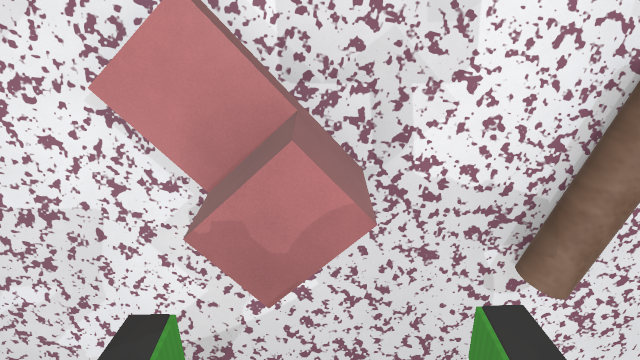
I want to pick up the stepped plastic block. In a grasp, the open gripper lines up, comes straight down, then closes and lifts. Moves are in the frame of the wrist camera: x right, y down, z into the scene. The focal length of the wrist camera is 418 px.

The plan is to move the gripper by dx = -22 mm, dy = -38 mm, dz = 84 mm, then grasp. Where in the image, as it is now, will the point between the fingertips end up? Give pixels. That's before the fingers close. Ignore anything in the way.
(272, 174)

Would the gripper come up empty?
Yes

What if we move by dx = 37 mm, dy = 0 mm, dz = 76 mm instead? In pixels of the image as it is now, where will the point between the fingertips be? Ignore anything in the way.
(412, 267)

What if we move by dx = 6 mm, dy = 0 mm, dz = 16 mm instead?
(348, 314)
